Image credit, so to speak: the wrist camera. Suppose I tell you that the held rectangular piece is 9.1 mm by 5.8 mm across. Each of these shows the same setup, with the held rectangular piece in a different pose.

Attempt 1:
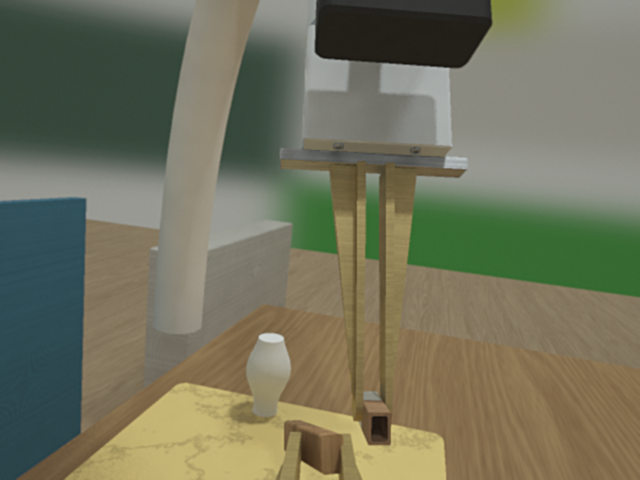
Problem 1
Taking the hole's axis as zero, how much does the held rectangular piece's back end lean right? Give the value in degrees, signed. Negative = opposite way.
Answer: 19
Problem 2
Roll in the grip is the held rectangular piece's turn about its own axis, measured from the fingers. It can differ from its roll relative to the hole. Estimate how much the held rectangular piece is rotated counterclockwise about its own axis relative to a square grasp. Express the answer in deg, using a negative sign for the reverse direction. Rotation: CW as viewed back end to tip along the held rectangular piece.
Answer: 3
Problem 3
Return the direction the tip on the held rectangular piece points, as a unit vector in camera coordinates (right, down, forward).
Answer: [-0.33, 0.24, 0.91]
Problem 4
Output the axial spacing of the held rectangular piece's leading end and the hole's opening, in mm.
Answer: 27.8

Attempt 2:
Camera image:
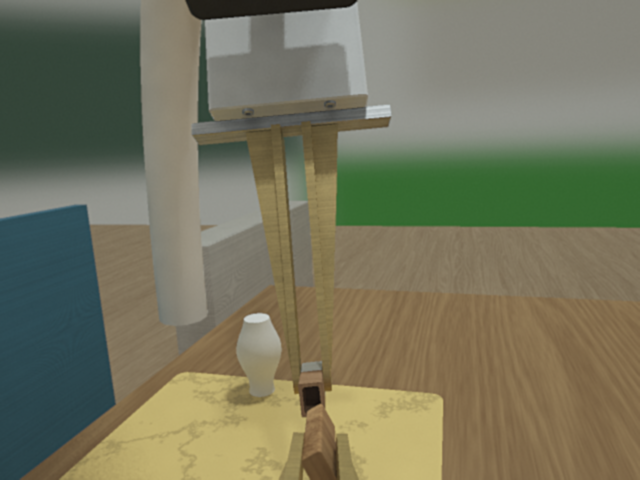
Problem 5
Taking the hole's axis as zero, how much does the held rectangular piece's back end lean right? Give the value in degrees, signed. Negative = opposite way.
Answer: 0
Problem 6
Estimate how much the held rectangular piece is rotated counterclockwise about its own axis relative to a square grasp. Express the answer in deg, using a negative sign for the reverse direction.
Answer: 31
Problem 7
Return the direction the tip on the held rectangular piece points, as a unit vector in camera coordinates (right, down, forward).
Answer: [0.01, 0.01, 1.00]
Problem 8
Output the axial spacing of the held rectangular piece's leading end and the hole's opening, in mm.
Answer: 20.7

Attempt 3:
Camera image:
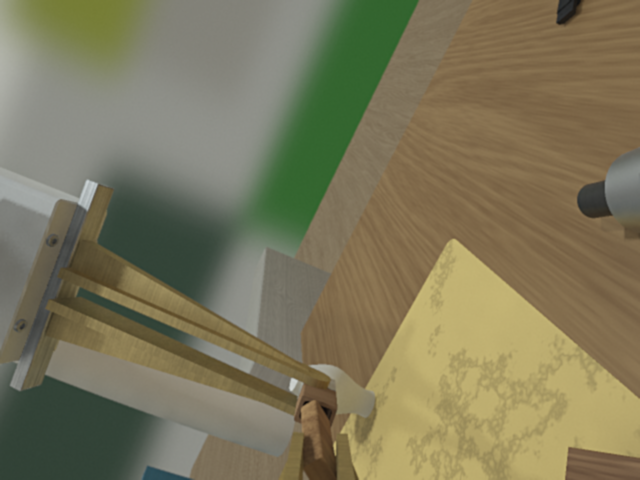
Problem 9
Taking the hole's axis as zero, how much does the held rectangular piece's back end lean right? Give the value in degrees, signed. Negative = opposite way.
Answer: 4
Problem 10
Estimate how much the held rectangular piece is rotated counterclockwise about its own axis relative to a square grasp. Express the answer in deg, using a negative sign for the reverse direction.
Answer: 32
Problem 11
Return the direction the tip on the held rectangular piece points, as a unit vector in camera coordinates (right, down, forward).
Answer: [-0.06, -0.07, 1.00]
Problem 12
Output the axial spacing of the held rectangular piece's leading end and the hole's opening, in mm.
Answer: 1.7

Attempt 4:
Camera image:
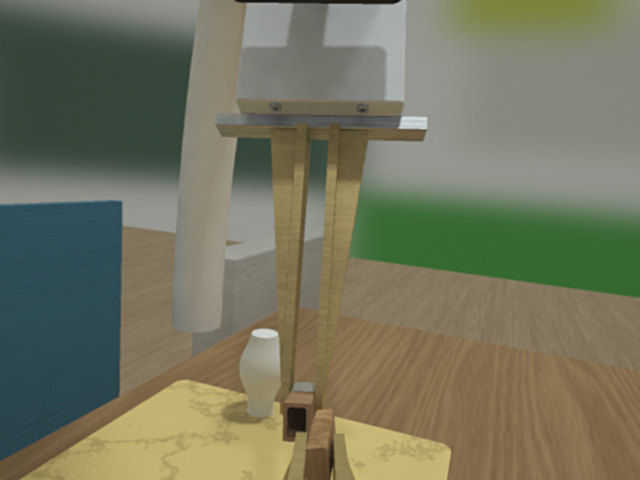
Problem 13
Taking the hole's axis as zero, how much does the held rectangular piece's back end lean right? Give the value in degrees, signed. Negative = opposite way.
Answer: 0
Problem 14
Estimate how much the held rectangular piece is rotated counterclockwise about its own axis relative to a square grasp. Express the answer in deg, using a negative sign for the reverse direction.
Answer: 7
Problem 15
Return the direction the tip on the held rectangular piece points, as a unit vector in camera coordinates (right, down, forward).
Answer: [0.07, 0.08, 0.99]
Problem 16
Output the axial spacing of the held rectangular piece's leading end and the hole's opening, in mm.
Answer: 1.6

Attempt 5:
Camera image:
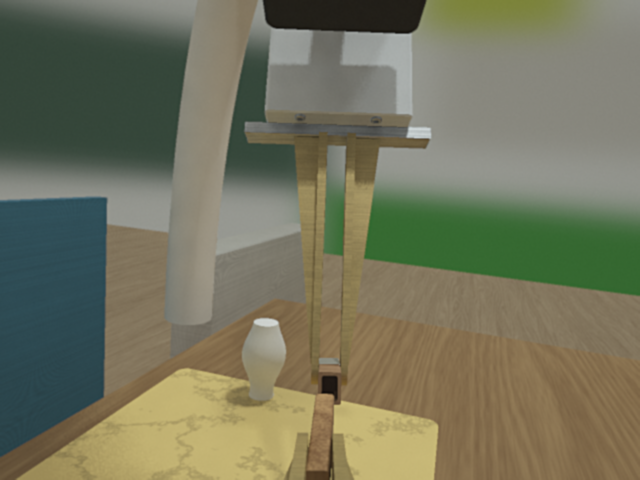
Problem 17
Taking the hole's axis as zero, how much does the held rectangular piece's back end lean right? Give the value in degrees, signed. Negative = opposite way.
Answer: -3
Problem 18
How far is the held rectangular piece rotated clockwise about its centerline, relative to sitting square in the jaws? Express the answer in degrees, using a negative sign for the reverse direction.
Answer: -2
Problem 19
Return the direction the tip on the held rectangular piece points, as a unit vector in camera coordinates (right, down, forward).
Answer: [0.06, -0.22, 0.97]
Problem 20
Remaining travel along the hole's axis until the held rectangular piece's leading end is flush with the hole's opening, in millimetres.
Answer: Can't tell exactly from nearly end-on: about 20 to 40 mm. A side view would settle it.

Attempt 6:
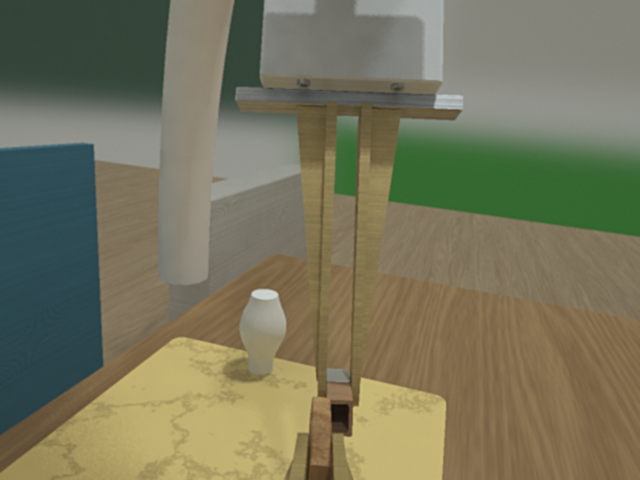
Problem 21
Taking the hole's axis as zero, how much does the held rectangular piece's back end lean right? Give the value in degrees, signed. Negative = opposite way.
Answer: 0
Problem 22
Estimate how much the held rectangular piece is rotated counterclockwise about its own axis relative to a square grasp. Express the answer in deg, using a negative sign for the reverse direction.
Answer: -5
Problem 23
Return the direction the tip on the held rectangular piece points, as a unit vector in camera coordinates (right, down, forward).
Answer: [0.00, -0.16, 0.99]
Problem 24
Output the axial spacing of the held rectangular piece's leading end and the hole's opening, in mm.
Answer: 4.3
